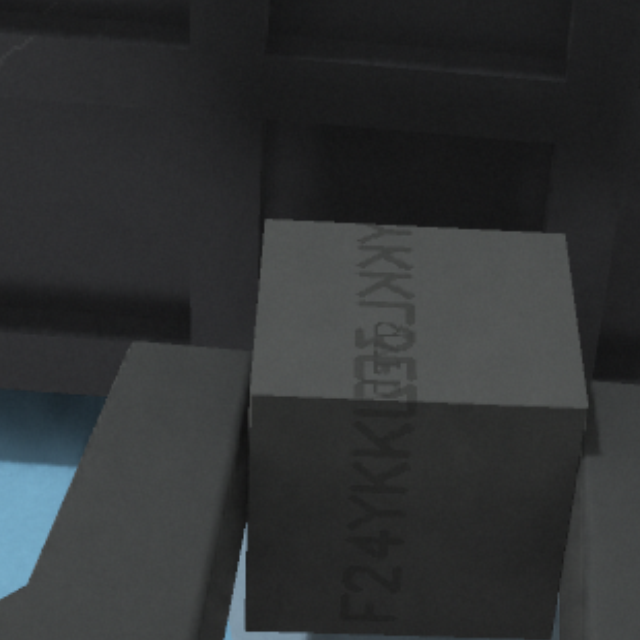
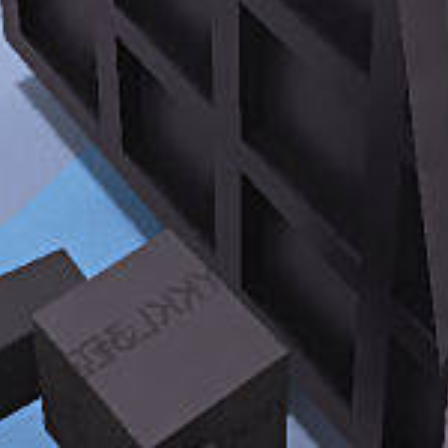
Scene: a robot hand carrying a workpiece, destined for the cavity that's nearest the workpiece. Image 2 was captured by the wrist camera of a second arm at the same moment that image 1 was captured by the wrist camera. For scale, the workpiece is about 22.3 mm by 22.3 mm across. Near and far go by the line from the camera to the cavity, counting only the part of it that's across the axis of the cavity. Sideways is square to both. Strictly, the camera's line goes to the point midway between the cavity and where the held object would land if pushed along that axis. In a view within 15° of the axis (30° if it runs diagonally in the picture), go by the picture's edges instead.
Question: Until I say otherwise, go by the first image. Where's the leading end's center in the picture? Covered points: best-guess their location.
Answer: (406, 343)

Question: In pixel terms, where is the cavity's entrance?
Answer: (401, 252)

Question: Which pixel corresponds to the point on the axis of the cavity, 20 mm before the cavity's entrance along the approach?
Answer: (387, 407)

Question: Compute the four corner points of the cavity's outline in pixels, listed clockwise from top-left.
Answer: (261, 118), (557, 144), (527, 374), (256, 352)

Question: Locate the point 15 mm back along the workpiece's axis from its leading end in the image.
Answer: (408, 473)

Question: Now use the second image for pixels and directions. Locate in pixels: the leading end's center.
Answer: (228, 346)

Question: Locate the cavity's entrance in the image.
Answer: (295, 292)

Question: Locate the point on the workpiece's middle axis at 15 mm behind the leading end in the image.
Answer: (128, 414)

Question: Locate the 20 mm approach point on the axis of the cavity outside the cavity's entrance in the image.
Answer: (161, 372)

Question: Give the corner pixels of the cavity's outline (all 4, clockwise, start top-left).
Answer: (240, 168), (358, 296), (351, 416), (240, 288)

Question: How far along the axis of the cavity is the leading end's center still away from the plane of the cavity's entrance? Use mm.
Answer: 11.0 mm

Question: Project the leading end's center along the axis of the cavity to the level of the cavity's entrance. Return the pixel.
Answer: (300, 302)

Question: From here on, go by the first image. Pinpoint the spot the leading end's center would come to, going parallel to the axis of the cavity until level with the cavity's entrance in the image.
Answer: (412, 262)

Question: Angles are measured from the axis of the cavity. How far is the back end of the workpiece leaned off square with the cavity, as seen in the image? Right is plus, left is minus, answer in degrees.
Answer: 3°

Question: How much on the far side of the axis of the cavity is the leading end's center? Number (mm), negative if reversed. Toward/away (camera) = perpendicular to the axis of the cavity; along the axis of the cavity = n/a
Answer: 0.9

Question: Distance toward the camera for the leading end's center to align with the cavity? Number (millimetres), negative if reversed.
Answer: 0.9

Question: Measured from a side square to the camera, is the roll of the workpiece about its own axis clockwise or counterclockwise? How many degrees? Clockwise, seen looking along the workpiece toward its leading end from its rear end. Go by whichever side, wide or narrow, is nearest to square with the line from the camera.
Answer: 4 deg clockwise

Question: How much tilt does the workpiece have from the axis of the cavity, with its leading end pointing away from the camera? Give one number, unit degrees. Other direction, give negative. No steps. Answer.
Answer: 0

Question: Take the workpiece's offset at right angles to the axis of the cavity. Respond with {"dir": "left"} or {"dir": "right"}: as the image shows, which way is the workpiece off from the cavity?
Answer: {"dir": "right"}

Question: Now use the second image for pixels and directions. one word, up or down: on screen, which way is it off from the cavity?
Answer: down

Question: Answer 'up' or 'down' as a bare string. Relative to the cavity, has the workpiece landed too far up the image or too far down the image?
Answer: down
